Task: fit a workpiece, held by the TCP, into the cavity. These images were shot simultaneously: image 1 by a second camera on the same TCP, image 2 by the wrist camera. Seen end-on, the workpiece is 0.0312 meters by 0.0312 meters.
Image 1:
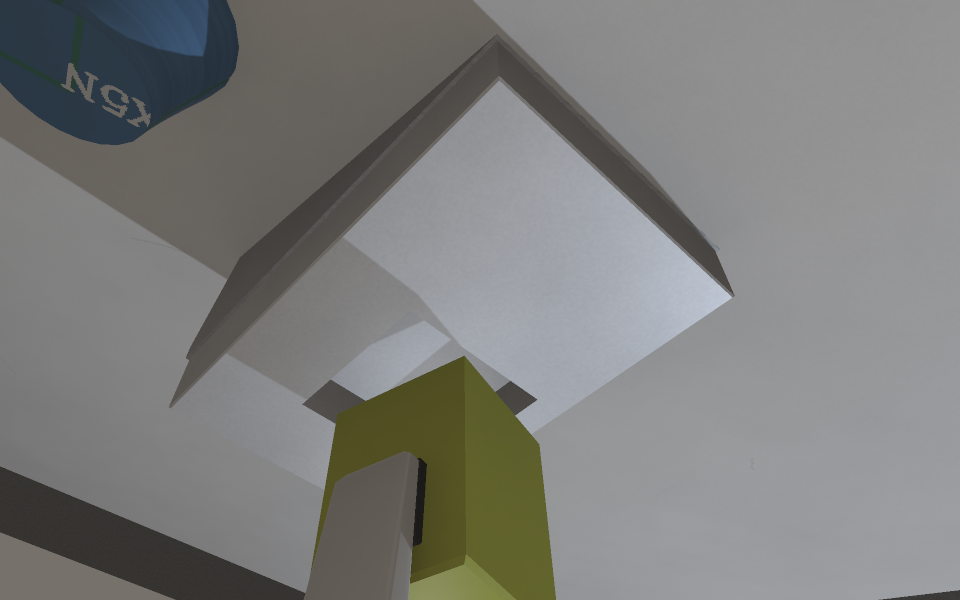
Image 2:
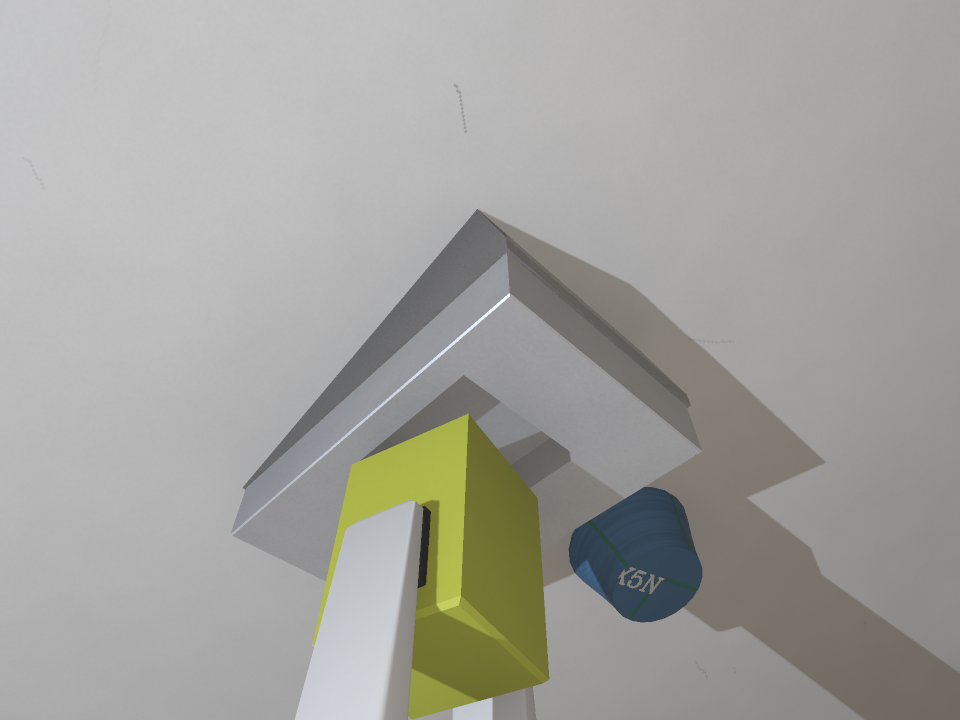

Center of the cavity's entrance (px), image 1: (419, 402)
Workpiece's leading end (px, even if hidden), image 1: (440, 426)
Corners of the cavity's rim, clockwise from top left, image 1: (302, 404), (409, 310), (537, 399), (427, 477)
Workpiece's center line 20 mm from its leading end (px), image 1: (438, 503)
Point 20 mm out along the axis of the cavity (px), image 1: (413, 474)
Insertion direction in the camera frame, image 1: [0.00, -0.62, 0.78]
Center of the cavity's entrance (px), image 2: (468, 458)
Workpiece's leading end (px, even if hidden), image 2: (446, 478)
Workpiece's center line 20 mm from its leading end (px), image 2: (441, 549)
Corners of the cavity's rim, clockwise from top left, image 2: (359, 460), (463, 375), (576, 456), (471, 527)
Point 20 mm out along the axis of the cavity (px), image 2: (467, 525)
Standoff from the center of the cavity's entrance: 6.7 mm
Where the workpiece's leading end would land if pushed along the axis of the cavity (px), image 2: (447, 457)
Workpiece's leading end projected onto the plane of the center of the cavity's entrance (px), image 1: (441, 403)

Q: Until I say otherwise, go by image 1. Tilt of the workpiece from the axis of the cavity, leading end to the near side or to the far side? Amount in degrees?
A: 0.2 deg to the near side

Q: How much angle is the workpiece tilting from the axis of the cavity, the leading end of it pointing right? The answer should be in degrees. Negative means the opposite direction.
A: -1.1

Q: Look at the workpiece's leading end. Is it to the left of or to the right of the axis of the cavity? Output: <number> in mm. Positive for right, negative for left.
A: 5.0

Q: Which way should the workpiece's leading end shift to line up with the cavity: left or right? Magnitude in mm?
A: 5.0 mm left

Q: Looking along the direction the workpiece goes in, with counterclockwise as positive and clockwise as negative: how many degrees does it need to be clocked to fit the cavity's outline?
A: 15.4°

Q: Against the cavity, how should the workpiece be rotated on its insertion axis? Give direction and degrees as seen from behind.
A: Anticlockwise 15.4°
